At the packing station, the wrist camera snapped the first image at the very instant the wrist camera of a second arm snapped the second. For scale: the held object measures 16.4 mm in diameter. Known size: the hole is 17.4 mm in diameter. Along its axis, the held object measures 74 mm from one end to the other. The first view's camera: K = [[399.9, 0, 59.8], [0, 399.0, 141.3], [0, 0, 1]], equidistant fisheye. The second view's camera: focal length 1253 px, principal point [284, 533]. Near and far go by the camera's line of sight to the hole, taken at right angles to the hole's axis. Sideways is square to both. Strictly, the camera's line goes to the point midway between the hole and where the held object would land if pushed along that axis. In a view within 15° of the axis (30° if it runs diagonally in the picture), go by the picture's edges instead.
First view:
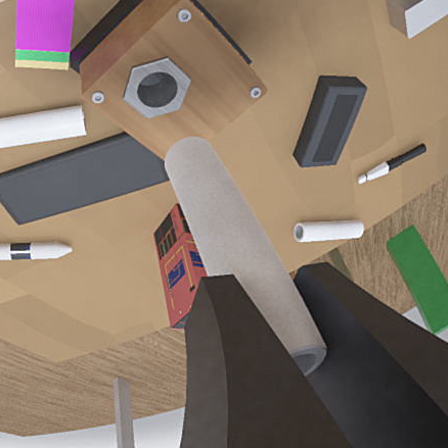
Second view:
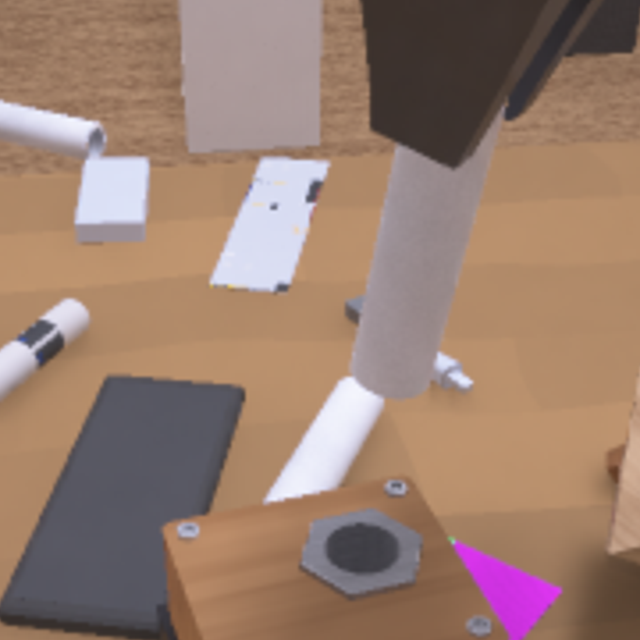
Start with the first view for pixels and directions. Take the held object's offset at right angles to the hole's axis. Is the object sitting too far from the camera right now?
No
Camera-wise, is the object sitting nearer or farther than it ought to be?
nearer
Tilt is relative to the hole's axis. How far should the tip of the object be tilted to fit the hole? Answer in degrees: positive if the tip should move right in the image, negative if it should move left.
+5°
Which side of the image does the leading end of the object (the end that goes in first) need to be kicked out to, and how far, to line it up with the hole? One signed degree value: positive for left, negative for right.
-5°
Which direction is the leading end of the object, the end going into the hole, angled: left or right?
left
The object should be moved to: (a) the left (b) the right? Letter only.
a
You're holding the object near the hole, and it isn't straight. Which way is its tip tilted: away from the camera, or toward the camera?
away
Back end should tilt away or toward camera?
away
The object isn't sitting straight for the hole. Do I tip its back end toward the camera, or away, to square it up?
Away
